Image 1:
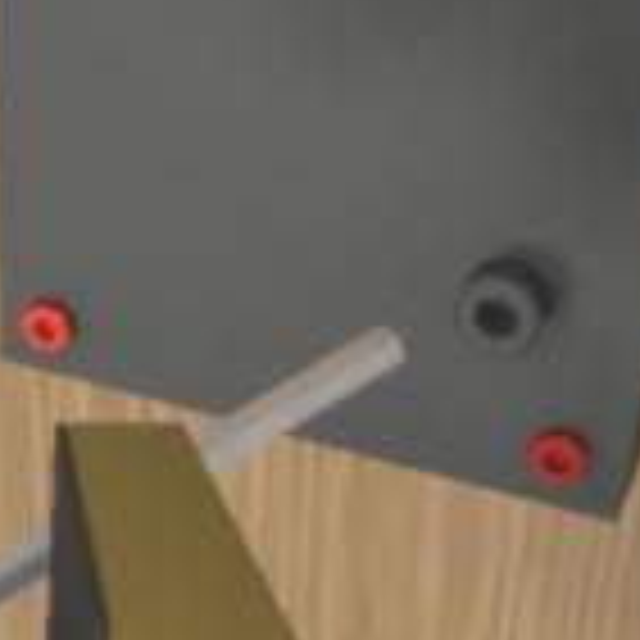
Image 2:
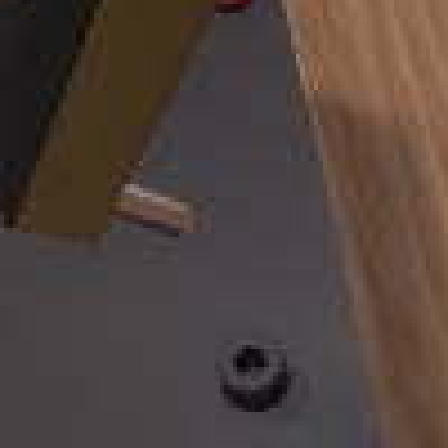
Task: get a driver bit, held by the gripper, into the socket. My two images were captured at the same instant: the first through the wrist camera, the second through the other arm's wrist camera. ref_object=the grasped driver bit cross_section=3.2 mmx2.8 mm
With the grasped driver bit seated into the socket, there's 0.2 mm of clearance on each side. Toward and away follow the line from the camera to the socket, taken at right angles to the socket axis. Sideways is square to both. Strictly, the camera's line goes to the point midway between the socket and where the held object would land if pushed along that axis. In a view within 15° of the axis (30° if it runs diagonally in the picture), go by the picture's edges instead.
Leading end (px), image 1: (391, 343)
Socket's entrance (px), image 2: (250, 361)
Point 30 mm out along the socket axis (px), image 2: (212, 178)
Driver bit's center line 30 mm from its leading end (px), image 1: (30, 559)
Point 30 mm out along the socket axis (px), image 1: (373, 536)
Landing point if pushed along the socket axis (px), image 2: (203, 318)

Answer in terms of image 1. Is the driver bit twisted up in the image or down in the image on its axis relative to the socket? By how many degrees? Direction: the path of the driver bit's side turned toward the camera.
Can't tell exactly from this view: probably between 48 degrees up and 18 degrees up. I'd look again from closer, or from another side.
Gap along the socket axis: 16.4 mm

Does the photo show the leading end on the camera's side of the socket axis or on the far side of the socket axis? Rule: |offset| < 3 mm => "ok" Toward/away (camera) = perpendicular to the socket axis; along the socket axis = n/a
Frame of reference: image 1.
Camera's side

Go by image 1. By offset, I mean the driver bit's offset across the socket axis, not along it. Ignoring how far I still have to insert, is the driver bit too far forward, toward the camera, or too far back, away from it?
It's too far forward.
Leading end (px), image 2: (180, 221)
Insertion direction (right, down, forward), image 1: [0.41, -0.50, 0.76]

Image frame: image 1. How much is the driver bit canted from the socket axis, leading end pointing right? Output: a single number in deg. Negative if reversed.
+24

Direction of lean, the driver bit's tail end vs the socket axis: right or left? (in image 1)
Left
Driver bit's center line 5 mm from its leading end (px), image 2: (149, 209)

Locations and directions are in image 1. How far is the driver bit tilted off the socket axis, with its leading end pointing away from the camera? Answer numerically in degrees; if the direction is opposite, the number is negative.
-24

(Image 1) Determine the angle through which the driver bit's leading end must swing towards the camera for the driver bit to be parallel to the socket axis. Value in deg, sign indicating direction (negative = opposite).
-24
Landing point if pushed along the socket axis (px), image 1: (457, 240)
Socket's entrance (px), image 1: (495, 319)

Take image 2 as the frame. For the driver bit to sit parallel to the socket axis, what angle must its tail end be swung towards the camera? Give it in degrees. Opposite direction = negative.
-14

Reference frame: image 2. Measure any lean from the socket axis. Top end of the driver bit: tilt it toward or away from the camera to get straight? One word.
away
